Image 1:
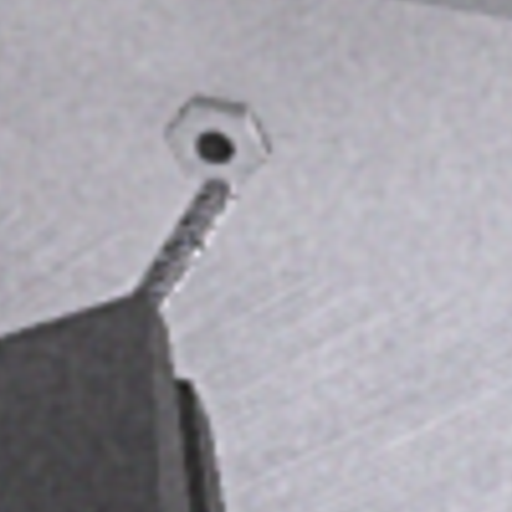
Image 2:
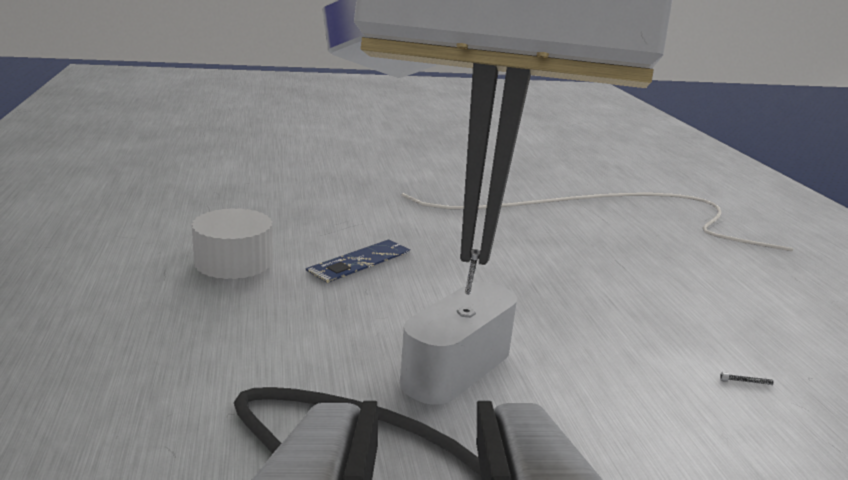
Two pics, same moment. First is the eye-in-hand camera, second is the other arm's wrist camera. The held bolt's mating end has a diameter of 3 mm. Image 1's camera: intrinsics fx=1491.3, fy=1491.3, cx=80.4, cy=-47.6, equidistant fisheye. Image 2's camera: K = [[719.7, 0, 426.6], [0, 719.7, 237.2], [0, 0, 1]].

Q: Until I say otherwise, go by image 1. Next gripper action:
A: Swing the held bolt's tail end 7 deg right and 12 deg closer to the camera, pivoting on its leading end. Move the held bolt 2 mm left and 2 mm farther from the camera. Then guide it straight in.
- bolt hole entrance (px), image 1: (214, 147)
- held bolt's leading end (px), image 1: (221, 189)
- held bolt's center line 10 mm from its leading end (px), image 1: (164, 277)
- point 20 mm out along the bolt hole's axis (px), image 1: (147, 296)
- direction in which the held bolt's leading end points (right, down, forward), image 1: [0.47, -0.54, 0.69]
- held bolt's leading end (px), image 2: (467, 292)
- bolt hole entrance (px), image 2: (466, 310)
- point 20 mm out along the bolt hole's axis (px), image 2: (470, 272)
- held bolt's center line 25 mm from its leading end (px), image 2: (475, 251)
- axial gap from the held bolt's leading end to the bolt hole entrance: 8 mm
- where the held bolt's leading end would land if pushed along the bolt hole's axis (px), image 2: (466, 307)
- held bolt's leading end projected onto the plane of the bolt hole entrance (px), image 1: (243, 135)
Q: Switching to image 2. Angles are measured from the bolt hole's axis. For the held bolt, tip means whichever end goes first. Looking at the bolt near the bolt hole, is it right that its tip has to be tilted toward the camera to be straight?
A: Yes
